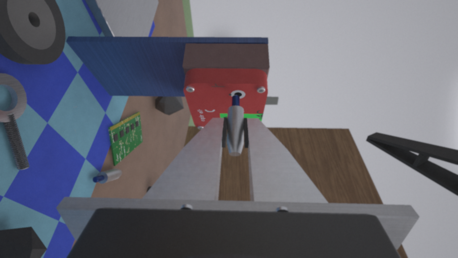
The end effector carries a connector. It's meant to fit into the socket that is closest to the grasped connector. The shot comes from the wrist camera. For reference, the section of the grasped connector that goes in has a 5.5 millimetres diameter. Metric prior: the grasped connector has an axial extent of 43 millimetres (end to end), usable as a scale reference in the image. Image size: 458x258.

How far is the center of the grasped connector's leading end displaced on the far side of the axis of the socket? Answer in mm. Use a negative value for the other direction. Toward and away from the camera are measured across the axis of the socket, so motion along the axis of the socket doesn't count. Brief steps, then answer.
Tip at (235, 96), socket at (238, 94)
Gap along the axis ≈ 4.6 mm
Pushed straight in, it lands at (235, 90)
Its miss has a component of 3.6 px to the near side
Scale that way ≈ 0.82 px/mm
Offset = 3.6 / 0.82 = 4.4 mm
Final answer: -4.4
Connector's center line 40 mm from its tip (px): (235, 149)
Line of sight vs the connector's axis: 56°
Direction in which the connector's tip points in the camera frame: [0.03, -0.89, 0.45]
